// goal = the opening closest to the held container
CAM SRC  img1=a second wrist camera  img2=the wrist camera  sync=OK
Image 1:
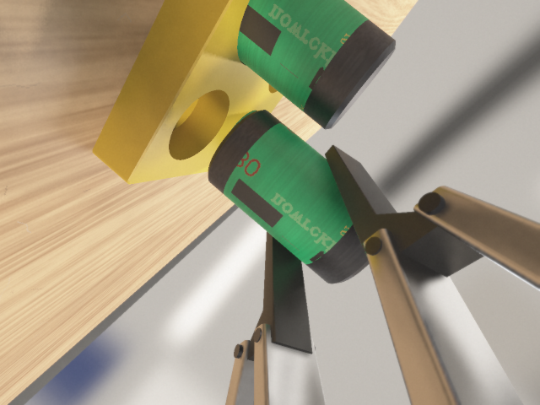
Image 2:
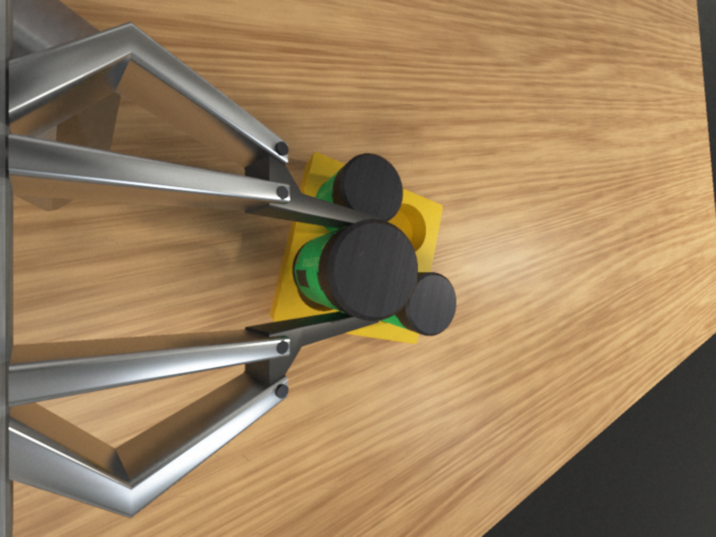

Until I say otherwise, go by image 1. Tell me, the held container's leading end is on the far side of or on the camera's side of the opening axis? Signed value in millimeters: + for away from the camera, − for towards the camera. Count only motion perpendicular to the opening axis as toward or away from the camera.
-11.8

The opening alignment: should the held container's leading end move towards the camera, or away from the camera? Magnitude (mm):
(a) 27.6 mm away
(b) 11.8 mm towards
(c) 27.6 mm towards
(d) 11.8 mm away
d
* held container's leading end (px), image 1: [236, 146]
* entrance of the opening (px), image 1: [201, 127]
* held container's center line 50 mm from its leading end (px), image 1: [318, 214]
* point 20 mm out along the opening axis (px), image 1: [229, 151]
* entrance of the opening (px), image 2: [325, 282]
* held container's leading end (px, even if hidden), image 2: [324, 270]
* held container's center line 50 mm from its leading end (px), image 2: [355, 270]
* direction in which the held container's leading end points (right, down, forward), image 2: [-0.41, 0.00, 0.91]
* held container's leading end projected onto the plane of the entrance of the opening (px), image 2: [314, 270]
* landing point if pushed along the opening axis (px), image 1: [197, 113]
